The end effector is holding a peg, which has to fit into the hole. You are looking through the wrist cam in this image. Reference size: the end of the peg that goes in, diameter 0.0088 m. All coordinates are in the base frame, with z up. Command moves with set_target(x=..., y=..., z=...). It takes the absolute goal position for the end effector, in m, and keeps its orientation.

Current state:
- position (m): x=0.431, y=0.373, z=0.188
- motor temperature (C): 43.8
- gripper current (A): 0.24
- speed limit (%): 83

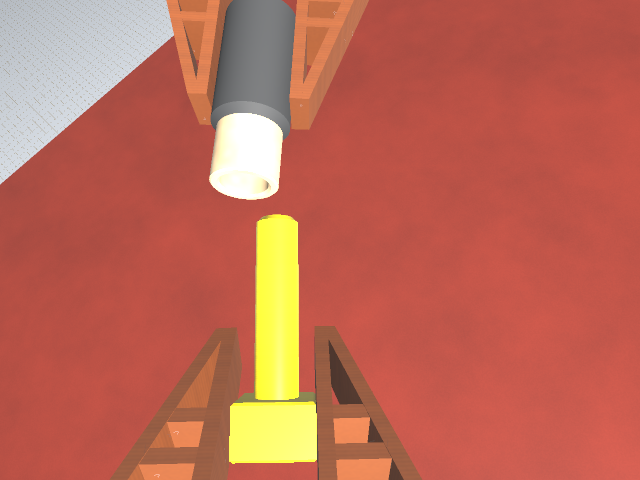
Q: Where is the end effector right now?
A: x=0.431, y=0.373, z=0.188
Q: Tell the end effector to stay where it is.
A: set_target(x=0.431, y=0.373, z=0.188)
